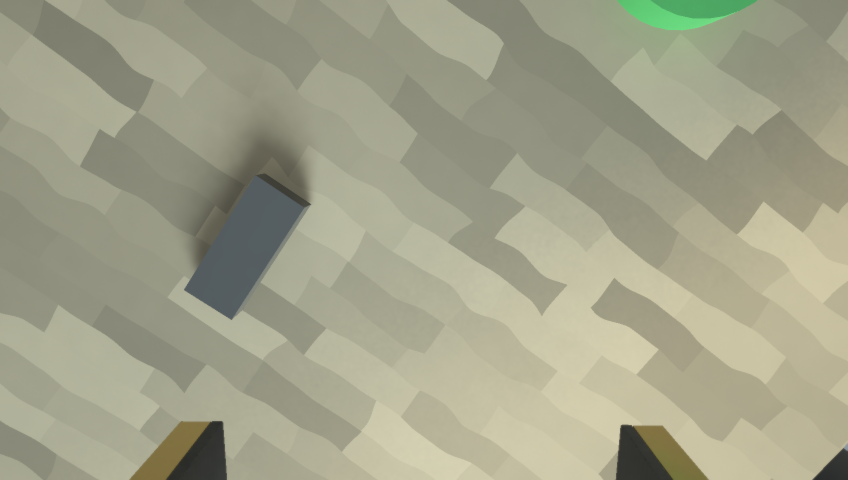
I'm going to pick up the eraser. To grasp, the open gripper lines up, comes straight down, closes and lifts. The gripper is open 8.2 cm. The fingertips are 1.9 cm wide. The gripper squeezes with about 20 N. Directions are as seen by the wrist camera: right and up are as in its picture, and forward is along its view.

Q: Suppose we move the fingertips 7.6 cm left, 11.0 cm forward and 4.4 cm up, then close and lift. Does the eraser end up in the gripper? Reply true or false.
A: true
